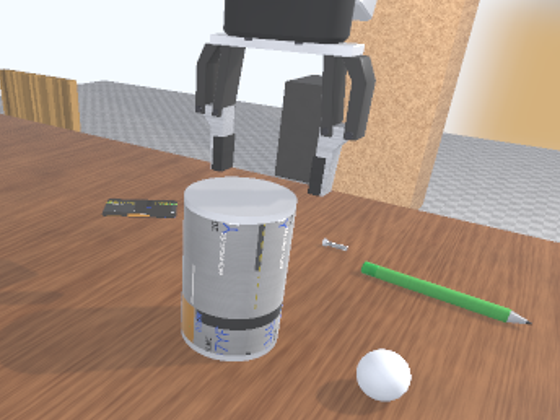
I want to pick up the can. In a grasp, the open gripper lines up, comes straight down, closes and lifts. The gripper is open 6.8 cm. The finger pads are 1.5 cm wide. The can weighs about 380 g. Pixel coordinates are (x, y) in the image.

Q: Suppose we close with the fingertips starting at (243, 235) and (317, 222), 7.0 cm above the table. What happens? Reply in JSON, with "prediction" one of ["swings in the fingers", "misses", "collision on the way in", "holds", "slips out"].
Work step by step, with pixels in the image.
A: Way in: a finger hits the can at (243, 188).
Answer: {"prediction": "collision on the way in"}
